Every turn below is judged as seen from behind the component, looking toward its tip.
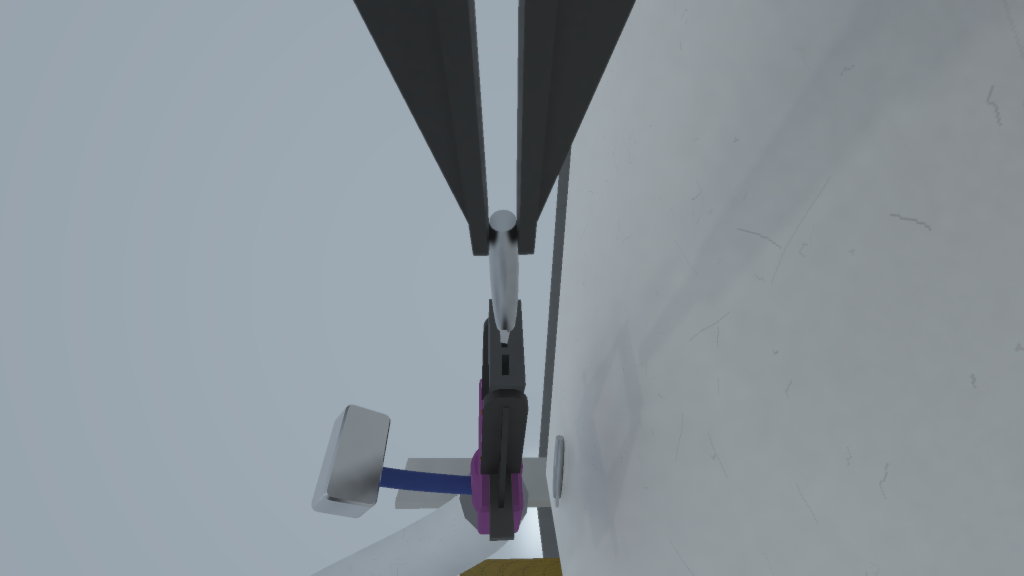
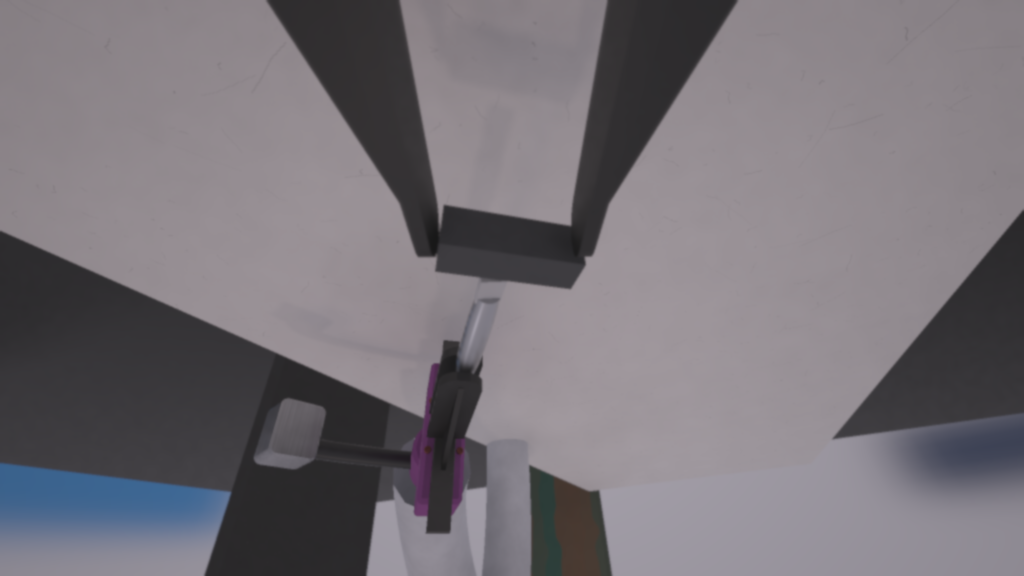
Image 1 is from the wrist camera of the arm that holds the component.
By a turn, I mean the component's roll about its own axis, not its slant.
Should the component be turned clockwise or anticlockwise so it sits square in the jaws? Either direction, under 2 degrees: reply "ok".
anticlockwise

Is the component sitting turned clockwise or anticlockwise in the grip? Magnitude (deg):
clockwise, 12 degrees

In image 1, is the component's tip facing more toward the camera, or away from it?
away
